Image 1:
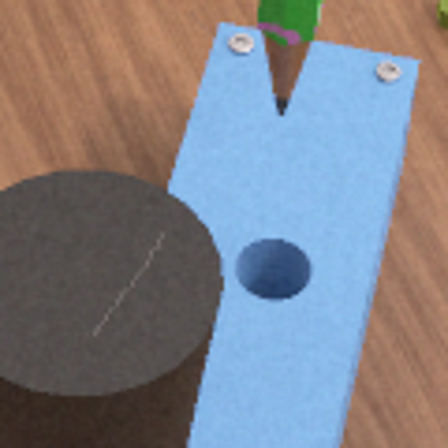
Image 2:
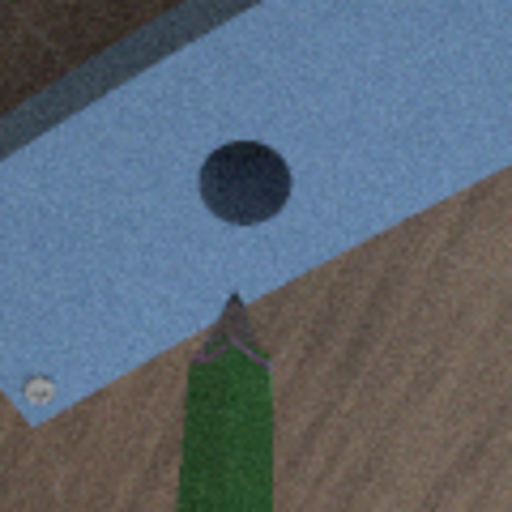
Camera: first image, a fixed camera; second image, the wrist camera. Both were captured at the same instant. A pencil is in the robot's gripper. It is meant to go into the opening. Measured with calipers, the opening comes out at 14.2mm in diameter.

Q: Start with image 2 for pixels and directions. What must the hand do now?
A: It's lined up and straight, so push it straight in.
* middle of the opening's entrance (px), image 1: (273, 269)
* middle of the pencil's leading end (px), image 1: (281, 114)
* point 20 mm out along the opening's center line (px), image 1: (279, 200)
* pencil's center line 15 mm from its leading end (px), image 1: (286, 52)
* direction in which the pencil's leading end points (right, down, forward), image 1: [-0.05, 0.63, 0.78]
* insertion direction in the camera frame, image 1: [-0.05, 0.63, 0.78]
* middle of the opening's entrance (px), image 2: (244, 183)
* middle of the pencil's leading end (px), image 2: (235, 295)
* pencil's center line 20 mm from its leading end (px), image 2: (232, 367)
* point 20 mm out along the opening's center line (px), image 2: (243, 232)
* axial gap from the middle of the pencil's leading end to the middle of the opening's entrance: 43.1 mm
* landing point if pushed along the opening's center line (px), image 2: (240, 178)
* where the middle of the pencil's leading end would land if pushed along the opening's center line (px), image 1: (267, 268)
